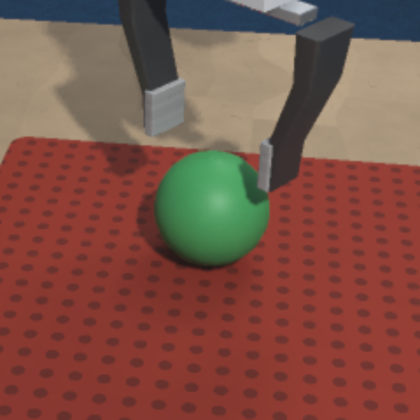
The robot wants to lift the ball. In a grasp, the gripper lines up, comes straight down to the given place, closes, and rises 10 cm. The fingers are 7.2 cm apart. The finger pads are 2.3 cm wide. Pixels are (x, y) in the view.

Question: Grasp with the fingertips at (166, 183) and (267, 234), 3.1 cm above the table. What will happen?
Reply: It's held firmly, and lifts cleanly.
